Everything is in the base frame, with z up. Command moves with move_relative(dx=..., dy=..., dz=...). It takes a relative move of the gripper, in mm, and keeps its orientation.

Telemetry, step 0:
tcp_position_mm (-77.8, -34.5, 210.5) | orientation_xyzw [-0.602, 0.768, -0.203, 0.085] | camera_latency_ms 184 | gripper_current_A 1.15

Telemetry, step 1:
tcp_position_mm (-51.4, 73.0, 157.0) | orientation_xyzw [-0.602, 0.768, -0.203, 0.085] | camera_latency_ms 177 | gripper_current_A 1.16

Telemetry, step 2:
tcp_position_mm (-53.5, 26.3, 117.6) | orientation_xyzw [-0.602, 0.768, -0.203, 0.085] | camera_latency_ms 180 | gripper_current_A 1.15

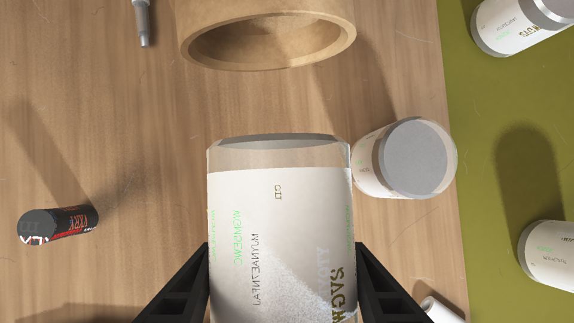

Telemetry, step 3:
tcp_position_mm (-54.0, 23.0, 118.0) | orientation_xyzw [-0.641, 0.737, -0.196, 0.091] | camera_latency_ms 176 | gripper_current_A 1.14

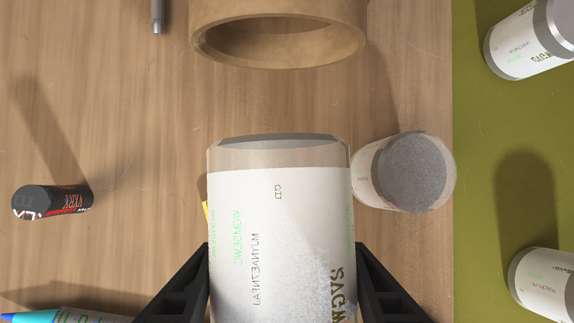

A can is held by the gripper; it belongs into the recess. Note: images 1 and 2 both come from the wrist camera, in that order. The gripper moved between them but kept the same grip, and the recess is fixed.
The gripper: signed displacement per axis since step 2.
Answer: (-0.5, -3.3, 0.4)
